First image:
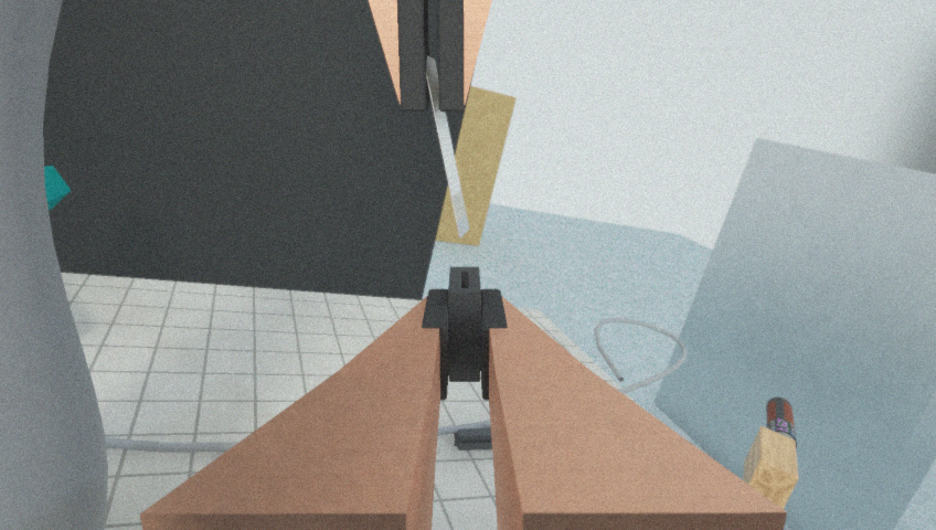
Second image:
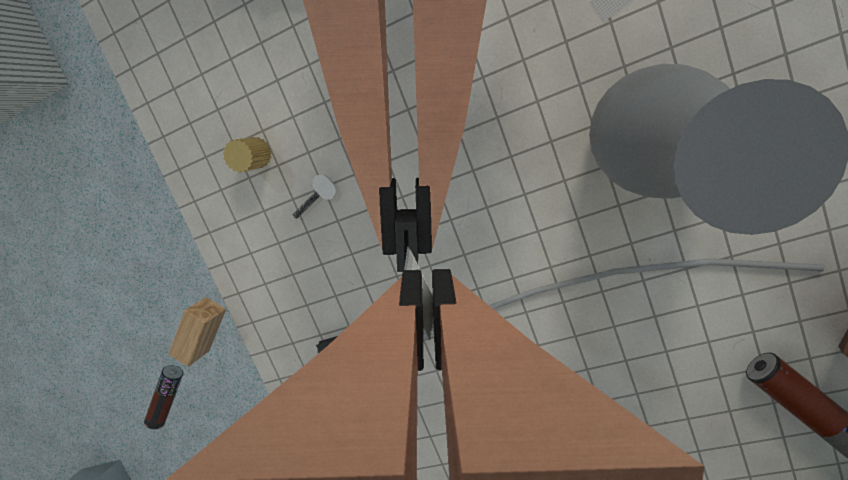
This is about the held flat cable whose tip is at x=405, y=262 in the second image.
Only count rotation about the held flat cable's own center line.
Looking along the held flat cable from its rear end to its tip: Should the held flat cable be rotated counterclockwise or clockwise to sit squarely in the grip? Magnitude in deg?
Counterclockwise, 10 degrees
